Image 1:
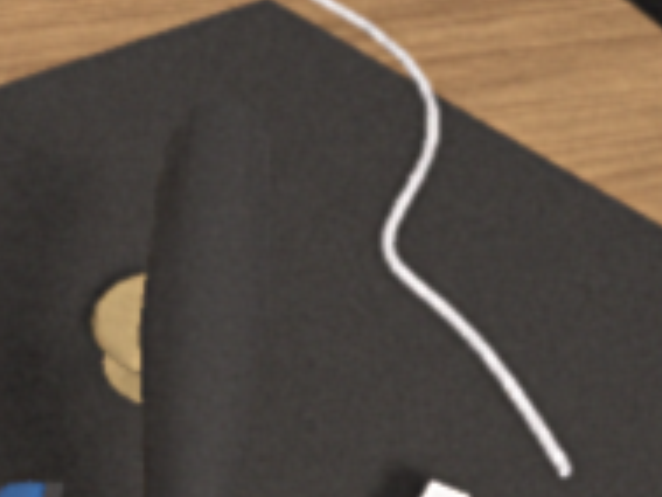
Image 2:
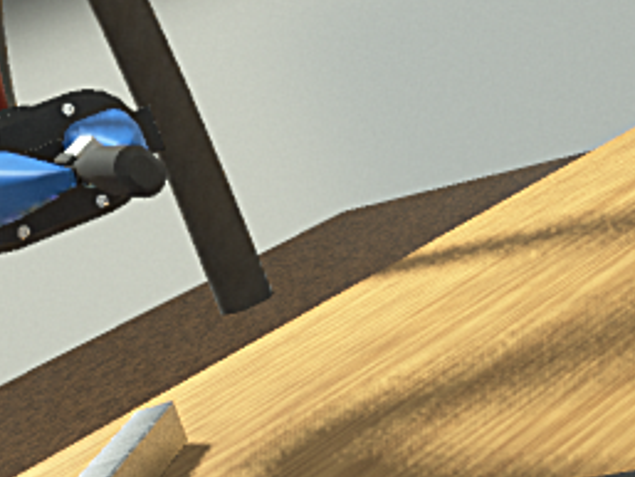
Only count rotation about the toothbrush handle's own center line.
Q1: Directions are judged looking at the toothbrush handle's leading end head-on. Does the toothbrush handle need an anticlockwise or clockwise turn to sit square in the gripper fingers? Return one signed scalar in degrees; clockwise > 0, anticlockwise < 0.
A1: 27
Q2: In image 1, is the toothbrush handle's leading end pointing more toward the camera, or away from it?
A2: Away
